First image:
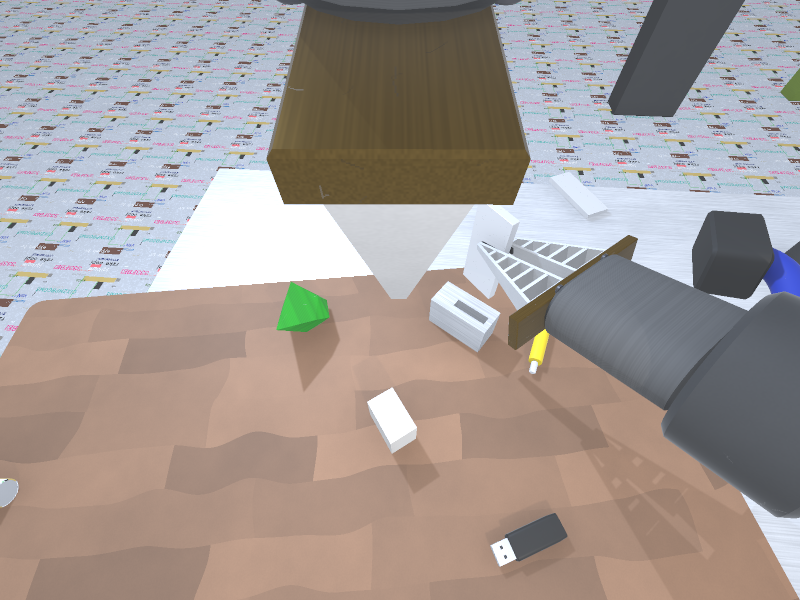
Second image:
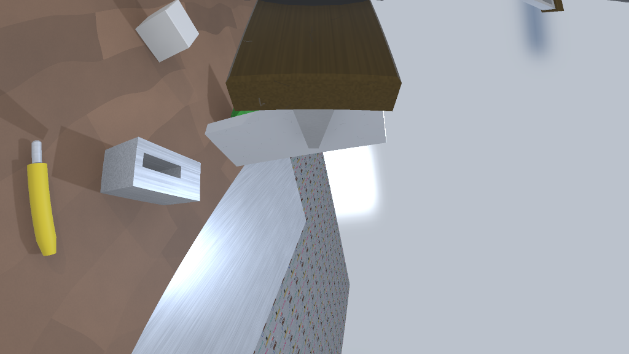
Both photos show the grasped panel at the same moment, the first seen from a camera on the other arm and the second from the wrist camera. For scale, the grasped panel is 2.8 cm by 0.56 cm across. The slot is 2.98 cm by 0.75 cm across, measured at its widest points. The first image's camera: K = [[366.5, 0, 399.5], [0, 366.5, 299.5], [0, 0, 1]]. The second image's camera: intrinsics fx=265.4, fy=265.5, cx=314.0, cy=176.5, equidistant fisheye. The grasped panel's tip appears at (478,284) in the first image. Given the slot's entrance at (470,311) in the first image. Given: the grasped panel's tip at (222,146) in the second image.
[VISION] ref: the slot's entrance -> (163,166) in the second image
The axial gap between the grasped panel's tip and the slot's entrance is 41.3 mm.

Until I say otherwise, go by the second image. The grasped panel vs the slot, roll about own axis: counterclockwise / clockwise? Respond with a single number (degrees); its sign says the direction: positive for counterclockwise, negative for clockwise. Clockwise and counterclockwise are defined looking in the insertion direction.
-16
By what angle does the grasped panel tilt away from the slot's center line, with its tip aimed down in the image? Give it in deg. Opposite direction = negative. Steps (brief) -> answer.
Tip at (222,146)
50 mm back along its center line: (327,125)
If it were straight, that would be at (327,125)
The difference has a component of 0.0 px up in the image
At about 2.46 px/mm, that's 0.0 / 2.46 = 0.0 mm
Its back end leans asin(0.0 / 50) = 0° that way
Answer: 0
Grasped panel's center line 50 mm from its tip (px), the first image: (491,237)
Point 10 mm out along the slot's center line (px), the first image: (472,305)
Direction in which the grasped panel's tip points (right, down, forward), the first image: [0.01, 0.56, 0.83]
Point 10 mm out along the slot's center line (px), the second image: (175,163)
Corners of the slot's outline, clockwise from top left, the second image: (143,152), (181,166), (180,178), (142,166)
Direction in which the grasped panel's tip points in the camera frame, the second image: [-0.96, 0.13, 0.24]
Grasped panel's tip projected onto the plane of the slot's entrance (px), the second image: (162,161)
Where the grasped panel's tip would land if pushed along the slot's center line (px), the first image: (469,314)
